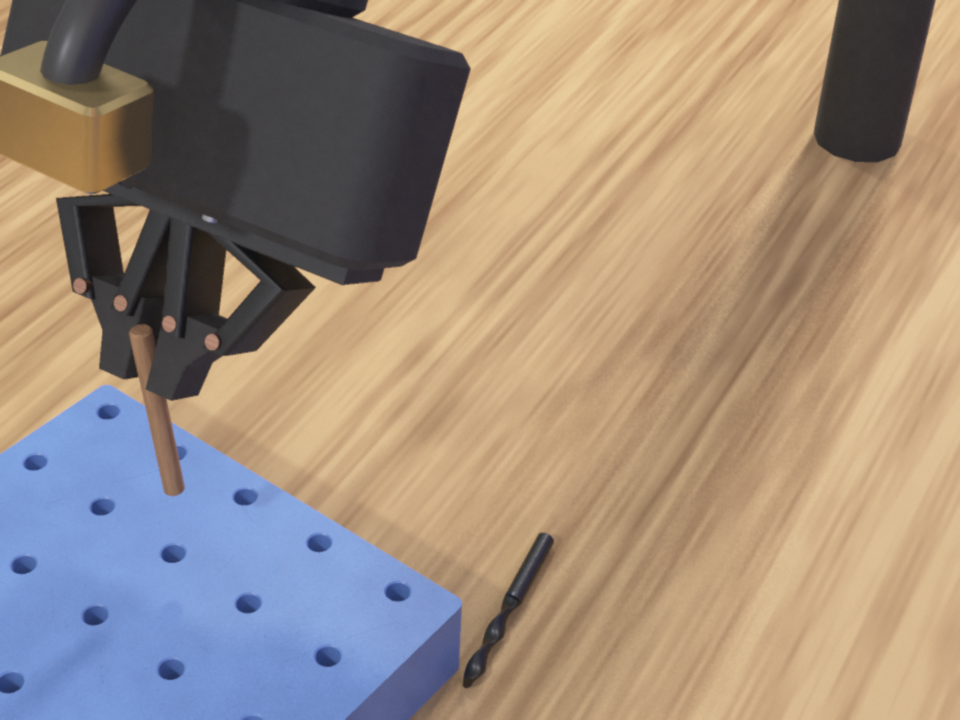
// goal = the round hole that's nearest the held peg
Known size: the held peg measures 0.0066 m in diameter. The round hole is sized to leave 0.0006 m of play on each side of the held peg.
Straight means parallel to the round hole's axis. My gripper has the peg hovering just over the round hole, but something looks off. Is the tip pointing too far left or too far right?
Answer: Too far right.
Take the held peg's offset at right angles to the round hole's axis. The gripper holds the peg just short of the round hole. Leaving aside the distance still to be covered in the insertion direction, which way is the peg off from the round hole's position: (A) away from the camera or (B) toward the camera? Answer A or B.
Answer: B
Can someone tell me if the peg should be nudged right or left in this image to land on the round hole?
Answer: It should be nudged left.
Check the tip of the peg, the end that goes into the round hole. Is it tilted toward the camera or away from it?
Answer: Toward the camera
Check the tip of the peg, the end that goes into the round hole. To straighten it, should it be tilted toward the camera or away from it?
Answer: Away from it
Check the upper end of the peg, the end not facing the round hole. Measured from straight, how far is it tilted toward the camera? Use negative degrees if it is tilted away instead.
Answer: -4°
